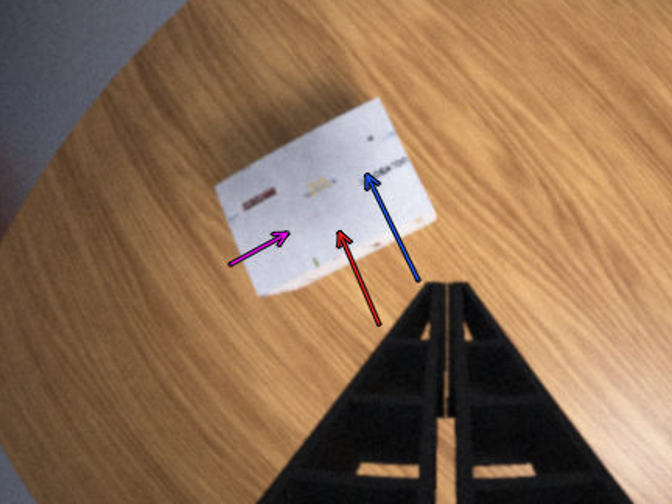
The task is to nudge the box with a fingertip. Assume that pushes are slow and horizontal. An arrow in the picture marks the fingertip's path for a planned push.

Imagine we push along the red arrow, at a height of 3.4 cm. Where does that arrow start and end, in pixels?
From (379, 324) to (339, 232)

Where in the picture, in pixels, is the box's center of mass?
(331, 204)

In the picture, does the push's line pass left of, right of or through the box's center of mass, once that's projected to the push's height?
Through it

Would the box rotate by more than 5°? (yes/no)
no
